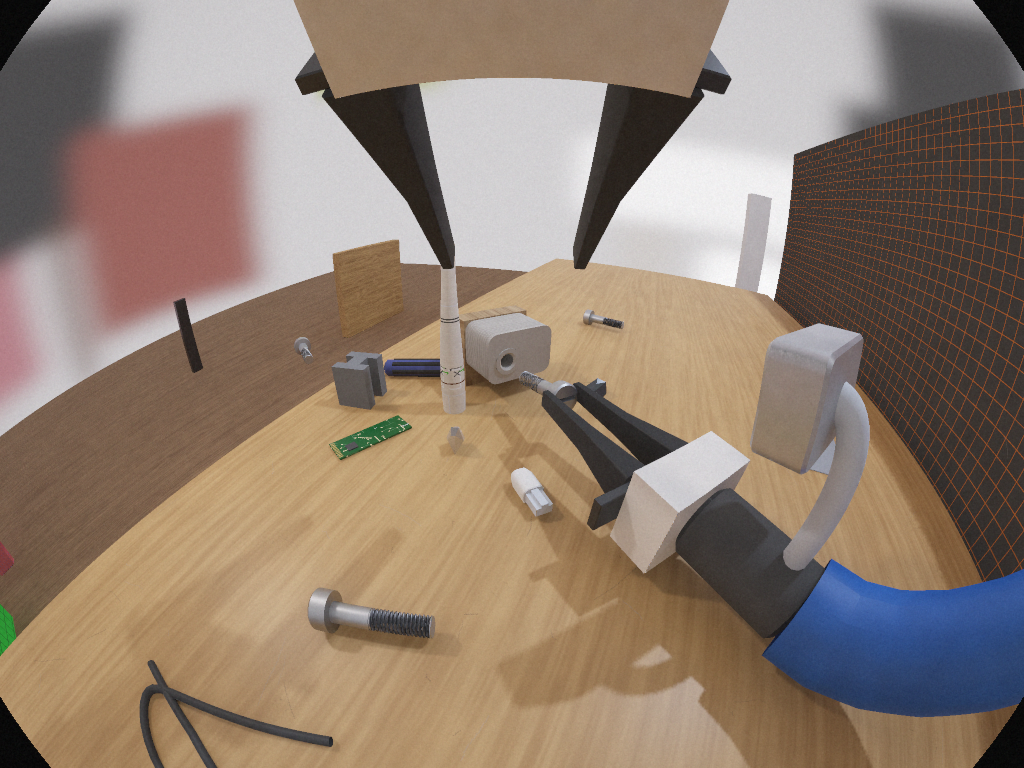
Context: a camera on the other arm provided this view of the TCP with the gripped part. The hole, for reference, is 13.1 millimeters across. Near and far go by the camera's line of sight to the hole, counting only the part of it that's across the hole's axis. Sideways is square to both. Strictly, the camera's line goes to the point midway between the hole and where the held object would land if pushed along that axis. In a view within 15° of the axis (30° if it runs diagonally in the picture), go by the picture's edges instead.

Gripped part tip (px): (524, 377)
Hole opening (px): (508, 361)
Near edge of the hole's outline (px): (503, 358)
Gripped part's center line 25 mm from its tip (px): (540, 386)
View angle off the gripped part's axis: 33°
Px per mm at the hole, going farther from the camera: 0.9
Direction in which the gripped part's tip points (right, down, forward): [-0.46, -0.27, 0.85]
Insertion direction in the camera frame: [-0.54, -0.41, 0.73]
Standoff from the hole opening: 26.5 mm
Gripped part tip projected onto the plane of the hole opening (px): (508, 366)
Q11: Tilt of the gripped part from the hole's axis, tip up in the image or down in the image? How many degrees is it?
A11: 4° down
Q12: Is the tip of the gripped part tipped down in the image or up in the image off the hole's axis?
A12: Down
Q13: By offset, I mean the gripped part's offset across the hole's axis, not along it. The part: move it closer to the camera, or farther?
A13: Closer
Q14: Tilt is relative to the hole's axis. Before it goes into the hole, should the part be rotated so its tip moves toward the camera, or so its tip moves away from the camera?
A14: It should be rotated so its tip moves toward the camera.
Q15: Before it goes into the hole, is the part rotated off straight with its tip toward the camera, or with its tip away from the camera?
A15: It's rotated with its tip away from the camera.
